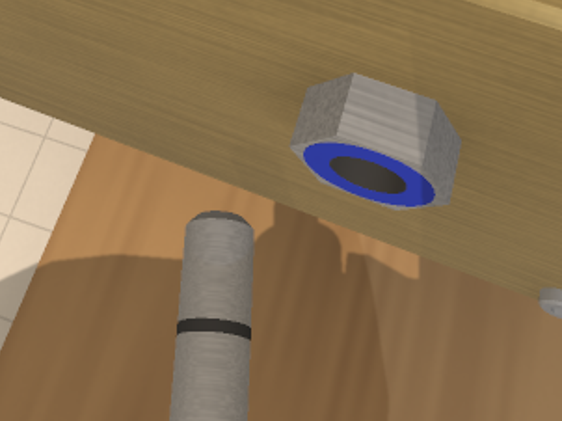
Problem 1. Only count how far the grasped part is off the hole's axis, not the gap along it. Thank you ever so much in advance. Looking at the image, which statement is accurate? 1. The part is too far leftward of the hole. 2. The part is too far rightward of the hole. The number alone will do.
1

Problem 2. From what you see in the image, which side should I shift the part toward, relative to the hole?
The right

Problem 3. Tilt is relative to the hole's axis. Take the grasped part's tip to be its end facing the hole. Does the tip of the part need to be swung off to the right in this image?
Yes.

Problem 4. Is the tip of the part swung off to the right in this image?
No.

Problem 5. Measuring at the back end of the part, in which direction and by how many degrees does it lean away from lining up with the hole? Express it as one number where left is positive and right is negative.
-16.1°

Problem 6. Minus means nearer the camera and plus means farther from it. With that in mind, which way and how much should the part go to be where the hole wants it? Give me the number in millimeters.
-7 mm
